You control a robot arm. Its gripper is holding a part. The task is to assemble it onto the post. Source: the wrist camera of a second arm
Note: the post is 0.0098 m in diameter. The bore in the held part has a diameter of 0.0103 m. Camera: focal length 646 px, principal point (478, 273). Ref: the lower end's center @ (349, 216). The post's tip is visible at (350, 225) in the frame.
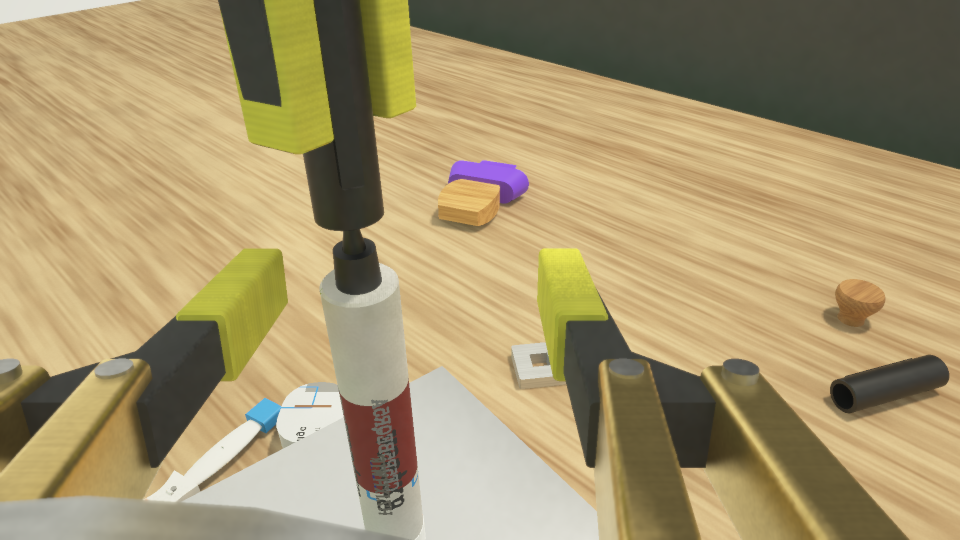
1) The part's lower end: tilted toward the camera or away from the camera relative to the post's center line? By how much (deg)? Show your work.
If it were straight, the part would be seen about 61° from end-on
It's seen about 66° from end-on
Its top leans 66 - 61 = 5° away from the camera, so its lower end points toward the camera
Final answer: 5° toward
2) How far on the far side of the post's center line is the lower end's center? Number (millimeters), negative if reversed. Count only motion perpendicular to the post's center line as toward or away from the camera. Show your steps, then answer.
Lower end at (349, 216), post at (350, 225)
Gap along the axis ≈ 2.0 mm
Pushed straight on, it lands at (351, 224)
Its miss has a component of 0.1 px away from the camera
Scale that way ≈ 2.49 px/mm
Offset = 0.1 / 2.49 = 0.0 mm
Final answer: 0.0
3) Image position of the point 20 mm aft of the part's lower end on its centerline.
(335, 117)
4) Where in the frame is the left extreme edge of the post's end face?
(343, 226)
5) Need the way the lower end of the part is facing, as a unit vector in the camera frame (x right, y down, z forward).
[0.03, 0.86, 0.50]
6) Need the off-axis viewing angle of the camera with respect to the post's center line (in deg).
60
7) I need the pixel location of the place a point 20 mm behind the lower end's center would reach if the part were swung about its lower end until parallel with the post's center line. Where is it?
(335, 120)
